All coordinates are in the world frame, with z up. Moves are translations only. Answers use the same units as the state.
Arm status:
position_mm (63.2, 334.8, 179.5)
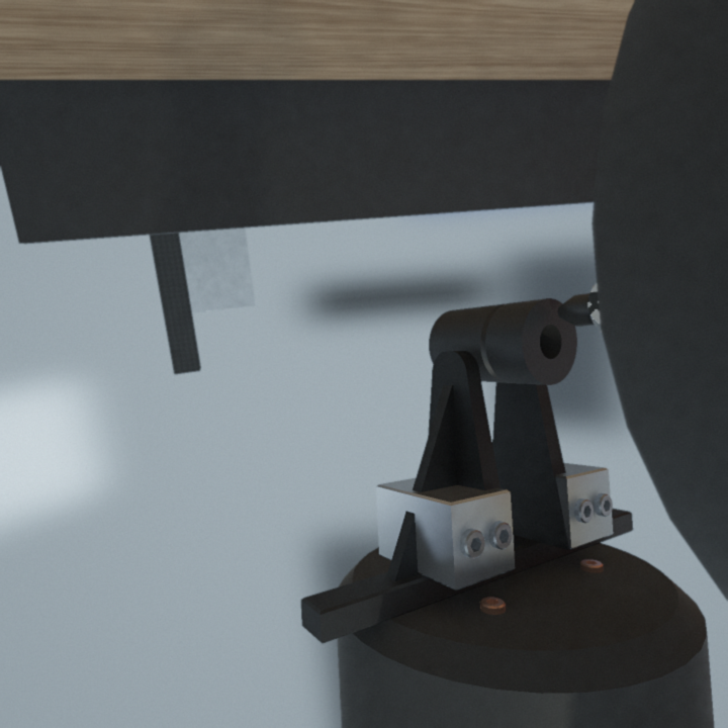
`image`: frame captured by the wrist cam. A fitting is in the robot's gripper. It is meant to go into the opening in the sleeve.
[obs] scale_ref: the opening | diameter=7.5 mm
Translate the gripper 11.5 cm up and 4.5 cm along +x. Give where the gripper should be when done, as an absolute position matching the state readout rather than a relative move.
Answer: (108.2, 334.8, 294.5)
